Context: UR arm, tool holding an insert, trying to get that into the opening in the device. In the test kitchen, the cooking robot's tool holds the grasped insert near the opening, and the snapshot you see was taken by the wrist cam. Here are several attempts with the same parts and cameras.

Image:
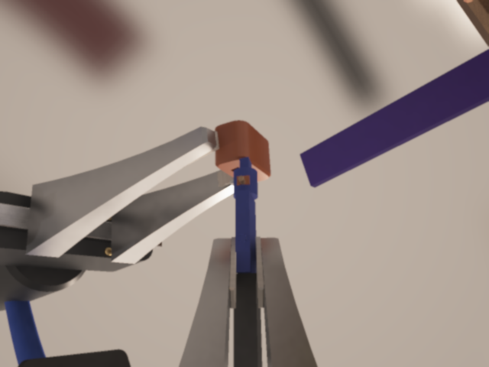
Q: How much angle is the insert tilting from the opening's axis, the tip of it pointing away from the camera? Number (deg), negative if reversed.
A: +2
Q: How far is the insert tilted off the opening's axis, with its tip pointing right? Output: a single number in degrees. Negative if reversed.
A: +2
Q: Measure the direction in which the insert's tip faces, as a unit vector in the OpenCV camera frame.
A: [-0.01, -0.92, 0.39]
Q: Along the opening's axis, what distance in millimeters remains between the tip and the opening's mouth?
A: 0.3 mm

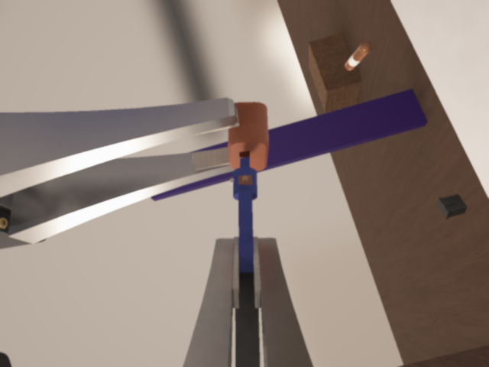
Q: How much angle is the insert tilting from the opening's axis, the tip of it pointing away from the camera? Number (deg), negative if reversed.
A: 0
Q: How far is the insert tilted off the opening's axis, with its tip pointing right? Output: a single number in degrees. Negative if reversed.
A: 0
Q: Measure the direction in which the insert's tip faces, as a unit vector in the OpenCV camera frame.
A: [-0.01, -0.92, 0.39]
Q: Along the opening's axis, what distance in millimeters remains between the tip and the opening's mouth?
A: 2.4 mm

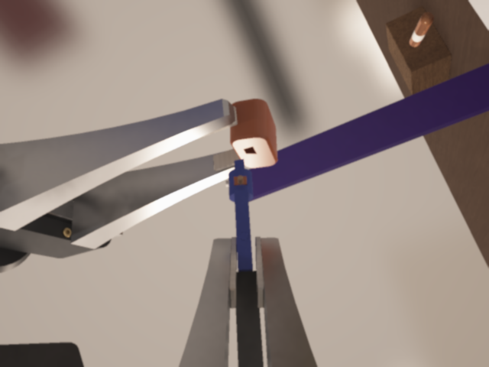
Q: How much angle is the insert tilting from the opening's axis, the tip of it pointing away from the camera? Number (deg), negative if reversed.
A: +4
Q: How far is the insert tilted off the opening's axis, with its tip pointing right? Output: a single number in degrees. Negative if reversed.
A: -3
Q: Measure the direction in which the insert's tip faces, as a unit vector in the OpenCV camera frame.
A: [-0.06, -0.89, 0.45]
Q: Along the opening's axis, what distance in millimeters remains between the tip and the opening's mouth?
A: 5.7 mm

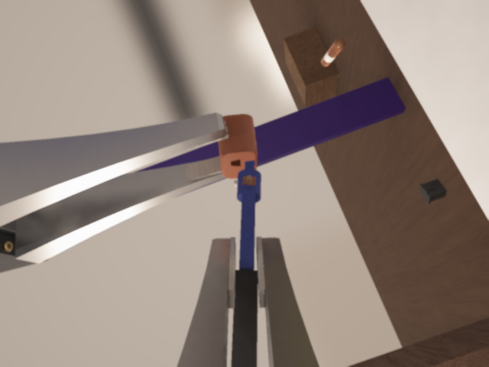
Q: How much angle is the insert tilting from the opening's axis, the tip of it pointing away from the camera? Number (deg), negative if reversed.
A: +7
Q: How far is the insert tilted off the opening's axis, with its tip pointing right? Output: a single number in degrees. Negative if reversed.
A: +7
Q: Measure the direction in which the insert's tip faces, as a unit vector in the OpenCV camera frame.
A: [0.03, -0.87, 0.48]
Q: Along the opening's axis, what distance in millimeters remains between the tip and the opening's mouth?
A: 4.4 mm

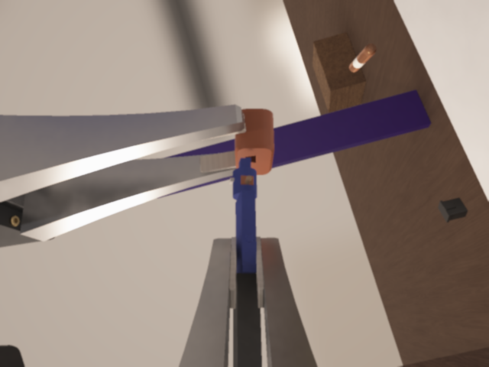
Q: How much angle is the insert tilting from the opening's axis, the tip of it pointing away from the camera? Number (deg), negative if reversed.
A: 0
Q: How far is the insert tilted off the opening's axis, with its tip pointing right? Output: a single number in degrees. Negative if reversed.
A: -1
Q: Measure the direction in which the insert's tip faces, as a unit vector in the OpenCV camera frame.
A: [-0.01, -0.92, 0.39]
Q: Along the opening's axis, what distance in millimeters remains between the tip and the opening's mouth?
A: 2.9 mm

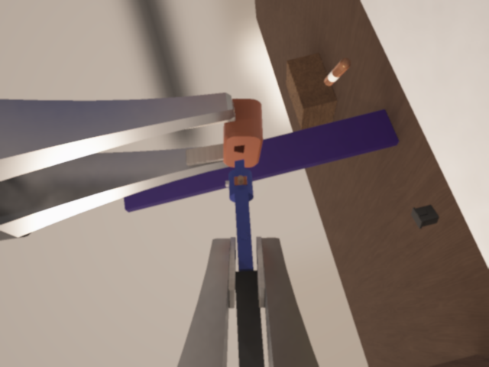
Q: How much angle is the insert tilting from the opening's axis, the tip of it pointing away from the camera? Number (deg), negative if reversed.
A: +2
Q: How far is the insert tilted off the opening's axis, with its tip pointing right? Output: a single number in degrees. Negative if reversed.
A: -2
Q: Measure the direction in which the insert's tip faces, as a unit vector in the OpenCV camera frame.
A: [-0.06, -0.89, 0.46]
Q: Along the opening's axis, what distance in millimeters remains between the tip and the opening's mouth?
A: 6.7 mm

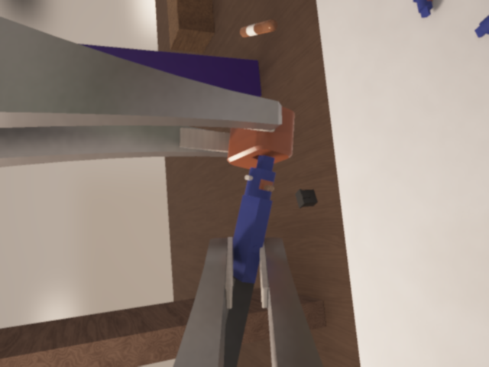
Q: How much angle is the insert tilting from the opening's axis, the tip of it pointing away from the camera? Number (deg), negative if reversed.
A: -11
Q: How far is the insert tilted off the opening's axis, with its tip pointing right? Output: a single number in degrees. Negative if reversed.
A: +8
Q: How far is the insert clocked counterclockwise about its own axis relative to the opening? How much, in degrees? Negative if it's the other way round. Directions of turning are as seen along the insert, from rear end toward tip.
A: +3
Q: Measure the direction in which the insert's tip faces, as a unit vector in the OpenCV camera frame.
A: [0.21, -0.98, 0.05]
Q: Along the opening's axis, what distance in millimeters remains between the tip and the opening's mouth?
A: 0.7 mm

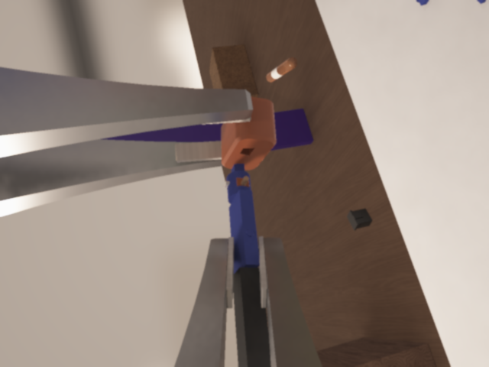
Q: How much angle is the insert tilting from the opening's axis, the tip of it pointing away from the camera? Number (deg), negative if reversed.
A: +11
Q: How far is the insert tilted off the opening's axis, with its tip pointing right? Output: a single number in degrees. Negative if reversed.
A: -3
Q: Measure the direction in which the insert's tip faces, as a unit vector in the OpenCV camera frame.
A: [-0.08, -0.83, 0.55]
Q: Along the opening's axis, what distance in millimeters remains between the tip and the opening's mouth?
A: 0.7 mm
